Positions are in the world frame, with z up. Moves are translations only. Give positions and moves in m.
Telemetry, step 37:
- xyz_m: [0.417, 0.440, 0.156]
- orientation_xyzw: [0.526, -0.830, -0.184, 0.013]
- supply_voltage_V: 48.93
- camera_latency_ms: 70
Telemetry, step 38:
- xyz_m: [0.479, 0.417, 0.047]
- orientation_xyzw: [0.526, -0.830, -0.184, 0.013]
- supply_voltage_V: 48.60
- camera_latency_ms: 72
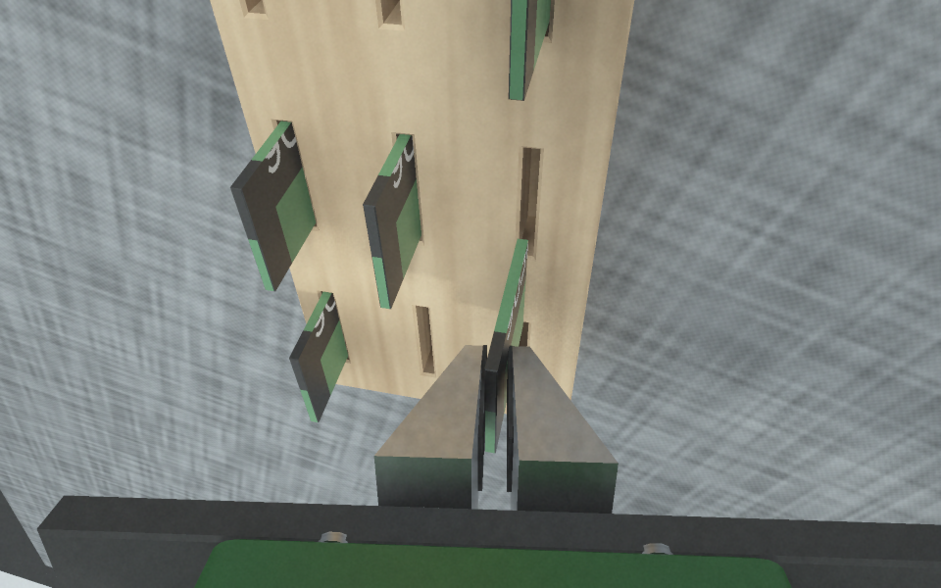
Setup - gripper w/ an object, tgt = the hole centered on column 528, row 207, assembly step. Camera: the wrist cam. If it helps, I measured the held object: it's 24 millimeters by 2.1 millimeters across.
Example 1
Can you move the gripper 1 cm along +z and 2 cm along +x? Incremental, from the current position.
[0.020, 0.000, 0.010]

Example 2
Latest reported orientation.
[0.526, -0.830, -0.184, 0.013]

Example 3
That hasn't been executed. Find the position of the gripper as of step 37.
[0.417, 0.440, 0.156]

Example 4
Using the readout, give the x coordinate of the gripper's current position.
0.479
